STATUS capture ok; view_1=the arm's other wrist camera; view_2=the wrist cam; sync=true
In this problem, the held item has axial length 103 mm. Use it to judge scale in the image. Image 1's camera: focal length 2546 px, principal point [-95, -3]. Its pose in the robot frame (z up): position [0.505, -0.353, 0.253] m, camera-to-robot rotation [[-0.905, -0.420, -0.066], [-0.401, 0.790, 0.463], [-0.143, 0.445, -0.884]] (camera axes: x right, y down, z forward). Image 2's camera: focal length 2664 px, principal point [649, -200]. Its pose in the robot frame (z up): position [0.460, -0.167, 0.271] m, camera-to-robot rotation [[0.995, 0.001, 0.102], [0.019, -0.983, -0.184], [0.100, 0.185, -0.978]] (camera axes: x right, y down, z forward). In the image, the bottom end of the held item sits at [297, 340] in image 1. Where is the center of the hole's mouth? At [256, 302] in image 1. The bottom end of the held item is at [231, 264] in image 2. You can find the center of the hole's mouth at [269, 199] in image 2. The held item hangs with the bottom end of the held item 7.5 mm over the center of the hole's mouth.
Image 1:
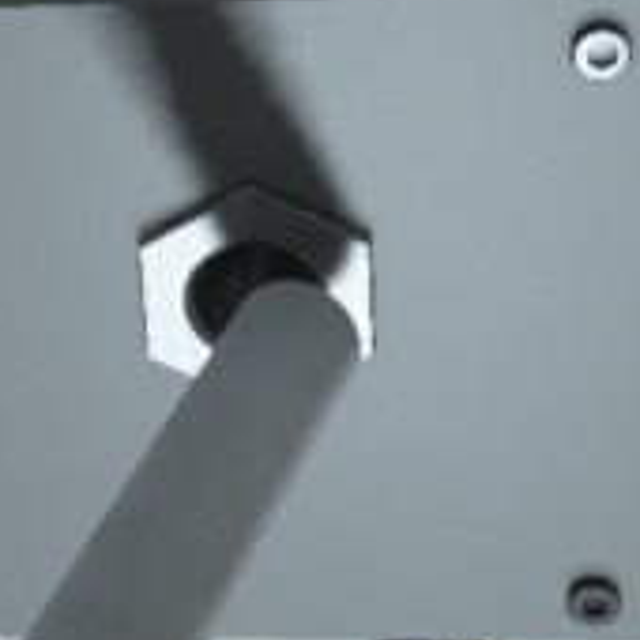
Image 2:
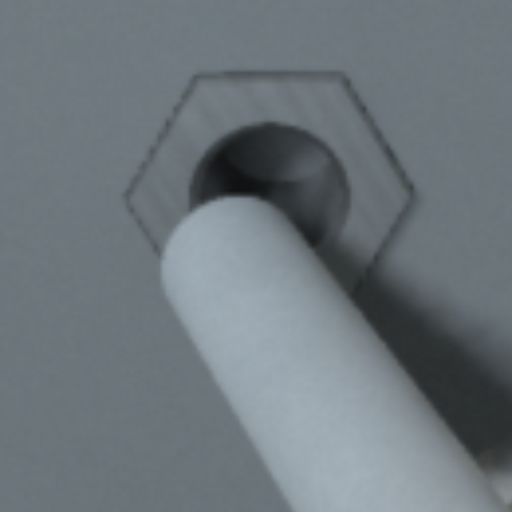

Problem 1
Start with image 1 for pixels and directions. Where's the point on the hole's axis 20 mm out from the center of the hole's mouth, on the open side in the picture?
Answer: [251, 437]

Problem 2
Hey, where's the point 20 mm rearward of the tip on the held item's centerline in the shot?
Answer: [233, 449]

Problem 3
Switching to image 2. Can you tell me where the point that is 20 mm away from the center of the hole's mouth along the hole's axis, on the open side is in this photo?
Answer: [259, 288]

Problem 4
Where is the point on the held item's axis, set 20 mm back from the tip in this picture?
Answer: [294, 357]

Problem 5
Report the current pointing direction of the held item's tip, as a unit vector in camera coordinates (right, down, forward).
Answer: [-0.37, -0.18, 0.91]

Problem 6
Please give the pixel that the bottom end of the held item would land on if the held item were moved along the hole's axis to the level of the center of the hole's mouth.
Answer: [236, 231]

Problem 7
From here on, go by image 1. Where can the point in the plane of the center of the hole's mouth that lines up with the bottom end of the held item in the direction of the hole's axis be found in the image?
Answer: [297, 292]

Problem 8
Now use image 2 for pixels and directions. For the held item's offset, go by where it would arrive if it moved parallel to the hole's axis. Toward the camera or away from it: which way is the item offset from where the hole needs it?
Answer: Away

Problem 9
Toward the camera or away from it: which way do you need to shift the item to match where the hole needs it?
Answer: Toward

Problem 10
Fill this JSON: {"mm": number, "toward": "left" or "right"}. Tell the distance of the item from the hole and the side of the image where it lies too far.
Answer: {"mm": 2.3, "toward": "left"}

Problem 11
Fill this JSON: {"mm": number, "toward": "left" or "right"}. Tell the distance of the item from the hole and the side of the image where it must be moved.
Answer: {"mm": 2.3, "toward": "right"}

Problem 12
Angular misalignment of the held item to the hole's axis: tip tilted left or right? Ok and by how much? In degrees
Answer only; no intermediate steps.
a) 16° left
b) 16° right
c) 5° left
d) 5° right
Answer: a

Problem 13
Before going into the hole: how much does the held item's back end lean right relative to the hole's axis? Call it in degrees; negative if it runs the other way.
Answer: 16

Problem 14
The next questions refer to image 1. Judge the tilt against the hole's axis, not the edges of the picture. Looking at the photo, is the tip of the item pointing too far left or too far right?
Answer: It's pointing too far right.
